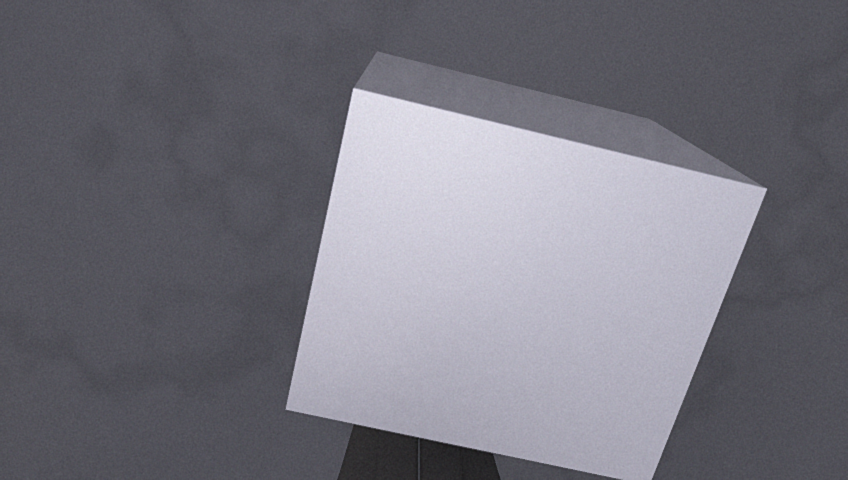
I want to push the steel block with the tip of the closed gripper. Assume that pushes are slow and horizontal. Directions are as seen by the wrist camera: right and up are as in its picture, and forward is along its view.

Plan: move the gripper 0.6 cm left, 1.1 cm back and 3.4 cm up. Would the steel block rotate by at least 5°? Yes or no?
Yes

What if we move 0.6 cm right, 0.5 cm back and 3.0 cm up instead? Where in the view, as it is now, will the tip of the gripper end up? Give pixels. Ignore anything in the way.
(450, 285)
